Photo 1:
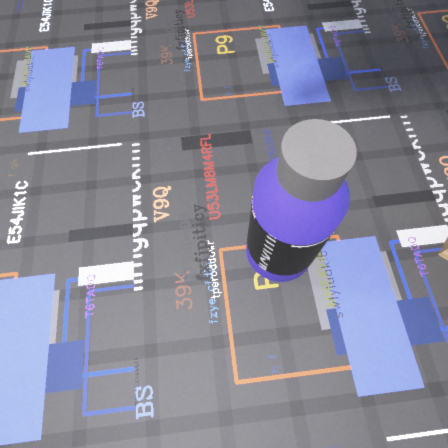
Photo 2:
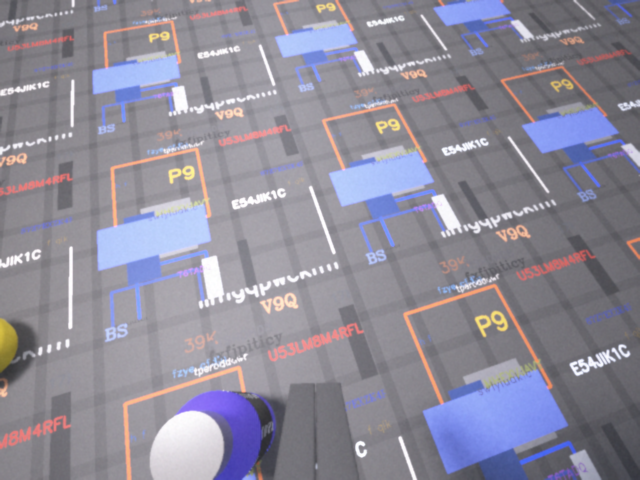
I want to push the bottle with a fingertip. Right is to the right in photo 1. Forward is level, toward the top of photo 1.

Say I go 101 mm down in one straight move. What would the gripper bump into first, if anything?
Nothing
